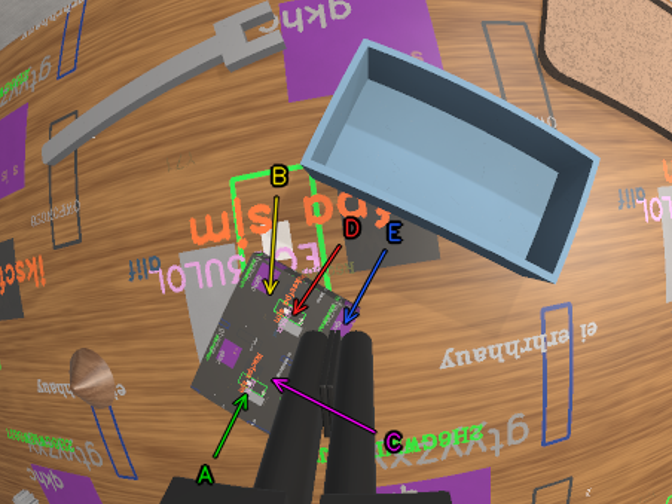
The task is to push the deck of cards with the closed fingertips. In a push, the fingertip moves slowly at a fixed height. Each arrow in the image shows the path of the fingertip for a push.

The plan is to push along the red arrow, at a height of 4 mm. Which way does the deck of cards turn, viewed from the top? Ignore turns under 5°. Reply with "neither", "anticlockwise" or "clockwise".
neither
